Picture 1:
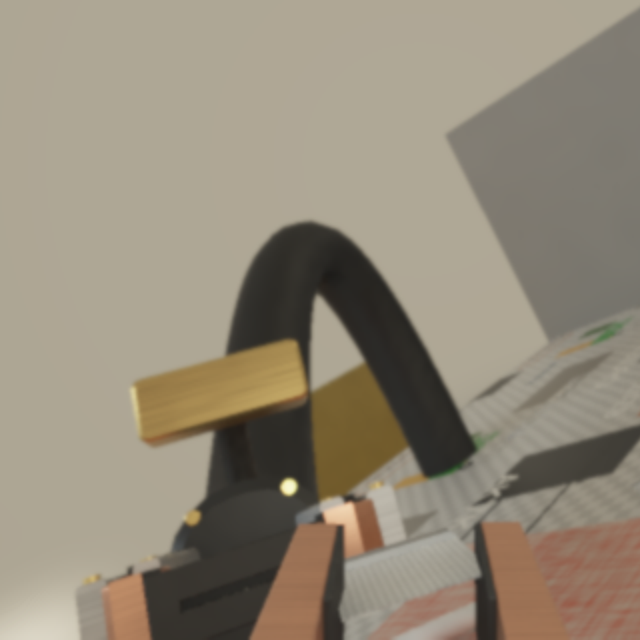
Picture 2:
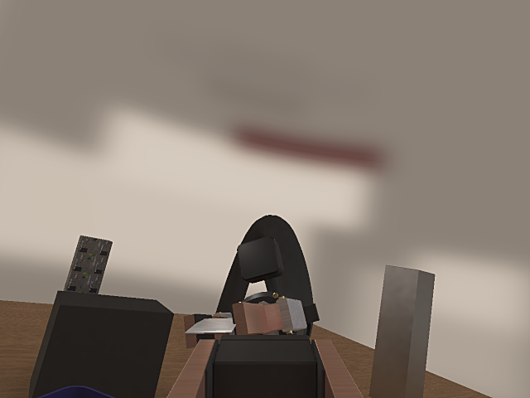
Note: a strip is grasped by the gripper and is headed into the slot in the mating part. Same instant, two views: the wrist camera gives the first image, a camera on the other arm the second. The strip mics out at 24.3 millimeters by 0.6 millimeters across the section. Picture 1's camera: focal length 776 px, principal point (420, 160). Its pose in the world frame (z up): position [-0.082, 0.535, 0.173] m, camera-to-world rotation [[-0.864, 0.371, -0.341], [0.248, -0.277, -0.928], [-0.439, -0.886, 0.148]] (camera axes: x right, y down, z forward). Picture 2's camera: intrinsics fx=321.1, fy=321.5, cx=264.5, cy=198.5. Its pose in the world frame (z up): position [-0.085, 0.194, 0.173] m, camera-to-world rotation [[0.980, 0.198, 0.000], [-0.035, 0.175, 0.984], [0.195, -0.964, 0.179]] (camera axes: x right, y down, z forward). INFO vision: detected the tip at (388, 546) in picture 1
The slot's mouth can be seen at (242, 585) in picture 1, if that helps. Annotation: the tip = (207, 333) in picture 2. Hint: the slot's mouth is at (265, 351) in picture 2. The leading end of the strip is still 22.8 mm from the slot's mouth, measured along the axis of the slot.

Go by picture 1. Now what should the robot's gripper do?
Swing the strip's tail end 10° toward the top of the picture, pivoting on its tip. Shift the strip 28.4 mm to the left and 7.6 mm toward the bottom of the picture. Then guide it straight in.
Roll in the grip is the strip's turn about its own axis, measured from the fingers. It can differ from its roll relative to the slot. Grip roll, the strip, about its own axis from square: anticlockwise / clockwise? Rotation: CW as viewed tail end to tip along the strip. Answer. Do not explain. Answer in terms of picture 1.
Anticlockwise
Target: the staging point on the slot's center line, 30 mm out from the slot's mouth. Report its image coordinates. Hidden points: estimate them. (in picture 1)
(235, 594)
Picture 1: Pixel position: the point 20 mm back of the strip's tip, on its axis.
(403, 569)
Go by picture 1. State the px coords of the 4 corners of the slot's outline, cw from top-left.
(179, 601), (299, 560), (301, 569), (181, 611)
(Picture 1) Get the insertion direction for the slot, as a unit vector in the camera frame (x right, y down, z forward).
[-0.17, 0.43, 0.89]
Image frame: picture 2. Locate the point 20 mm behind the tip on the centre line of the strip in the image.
(215, 324)
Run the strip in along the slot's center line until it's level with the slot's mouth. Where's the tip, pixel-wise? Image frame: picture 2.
(198, 354)
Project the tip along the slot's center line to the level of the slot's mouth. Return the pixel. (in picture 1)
(375, 545)
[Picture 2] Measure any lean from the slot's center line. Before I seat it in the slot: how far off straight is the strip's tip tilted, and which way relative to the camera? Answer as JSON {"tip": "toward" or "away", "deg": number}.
{"tip": "toward", "deg": 9}
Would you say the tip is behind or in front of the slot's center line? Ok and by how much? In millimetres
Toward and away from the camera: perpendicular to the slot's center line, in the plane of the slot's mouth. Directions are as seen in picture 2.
Behind, 7.4 mm
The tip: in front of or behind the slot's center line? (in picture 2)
Behind
